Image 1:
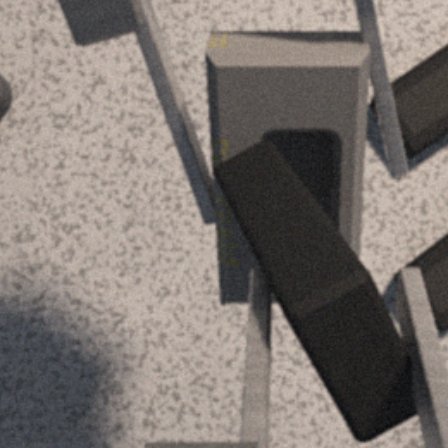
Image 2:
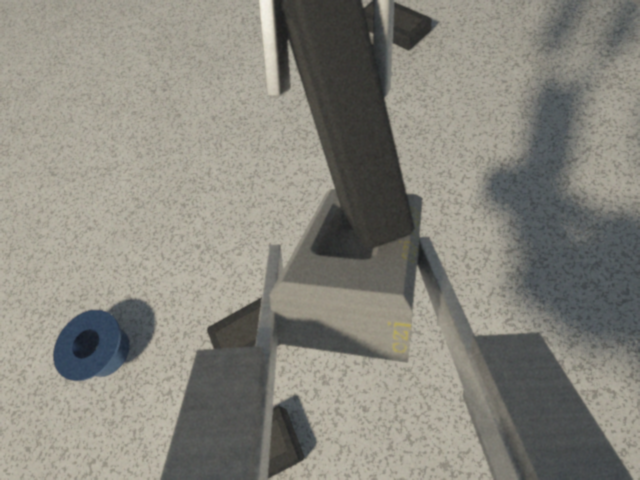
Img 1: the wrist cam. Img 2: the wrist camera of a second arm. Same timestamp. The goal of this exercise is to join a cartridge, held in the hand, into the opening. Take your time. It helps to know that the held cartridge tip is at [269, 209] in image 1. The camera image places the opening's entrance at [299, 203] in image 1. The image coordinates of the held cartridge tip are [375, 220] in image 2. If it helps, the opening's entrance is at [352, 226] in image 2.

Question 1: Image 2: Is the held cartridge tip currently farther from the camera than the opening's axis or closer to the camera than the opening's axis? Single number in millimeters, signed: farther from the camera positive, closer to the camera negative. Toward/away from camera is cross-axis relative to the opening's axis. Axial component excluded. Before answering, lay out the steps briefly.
Image 2: leading end at [375, 220], opening at [352, 226]
Image 1: leading end at [269, 209], opening at [299, 203]
Let g be the gap along the axis, d the offset away from image 2's camera, and s the offset to the right in image 2
s ≈ 6.6 mm
In image 2 it looks 1.6 mm out along the axis: 0.88 g + 0.47 d - 0.01 s = 1.6
In image 1 it looks 0.9 mm out along the axis: 0.45 g + 0.89 d + 0.09 s = 0.9
Solving: g = 2.3 mm, d = -0.8 mm
=> -0.8
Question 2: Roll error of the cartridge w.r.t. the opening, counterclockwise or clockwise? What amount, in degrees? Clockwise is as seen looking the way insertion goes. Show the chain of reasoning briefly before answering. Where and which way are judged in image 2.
Across its leading end, its midline runs from [357, 227] to [393, 214]
Matched to the opening, that would run from [356, 223] to [394, 217]
So it's rolled about 24° counterclockwise
=> 24° counterclockwise
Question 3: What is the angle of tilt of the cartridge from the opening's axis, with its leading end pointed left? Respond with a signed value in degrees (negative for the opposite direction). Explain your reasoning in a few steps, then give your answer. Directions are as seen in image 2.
Leading end at [375, 220]
50 mm back along its center line: [324, 37]
If it were straight, that would be at [380, 27]
The difference has a component of 55.8 px left
At about 4.33 px/mm, that's 55.8 / 4.33 = 12.9 mm
Its back end leans asin(12.9 / 50) = 15° that way, so its leading end points right
=> -15
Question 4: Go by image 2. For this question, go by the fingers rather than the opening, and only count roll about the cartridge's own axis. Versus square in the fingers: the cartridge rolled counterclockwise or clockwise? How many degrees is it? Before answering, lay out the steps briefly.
Across its leading end, its midline runs from [357, 227] to [393, 214]
Square in the fingers, that would run from [356, 223] to [394, 217]
So it's rolled about 25° counterclockwise
=> 25° counterclockwise
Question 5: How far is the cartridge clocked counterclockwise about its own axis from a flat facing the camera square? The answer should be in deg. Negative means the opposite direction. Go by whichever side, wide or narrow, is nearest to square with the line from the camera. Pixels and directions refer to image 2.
10
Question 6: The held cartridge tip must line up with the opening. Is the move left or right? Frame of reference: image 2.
Left
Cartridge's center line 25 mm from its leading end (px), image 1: [300, 260]
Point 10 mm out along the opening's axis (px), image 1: [300, 224]
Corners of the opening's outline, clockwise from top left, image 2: [337, 201], [384, 204], [370, 257], [313, 252]
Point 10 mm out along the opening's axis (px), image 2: [352, 194]
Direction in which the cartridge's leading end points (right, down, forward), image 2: [0.29, 0.84, 0.45]
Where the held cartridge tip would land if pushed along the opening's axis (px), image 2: [375, 227]
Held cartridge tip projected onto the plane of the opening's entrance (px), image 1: [269, 204]
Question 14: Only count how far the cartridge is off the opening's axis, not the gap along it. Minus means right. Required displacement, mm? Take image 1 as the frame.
-6.6 mm
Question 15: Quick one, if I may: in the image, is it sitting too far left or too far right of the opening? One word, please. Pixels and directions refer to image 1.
left
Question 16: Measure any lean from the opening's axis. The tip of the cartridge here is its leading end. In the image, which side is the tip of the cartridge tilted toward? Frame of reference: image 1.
Left
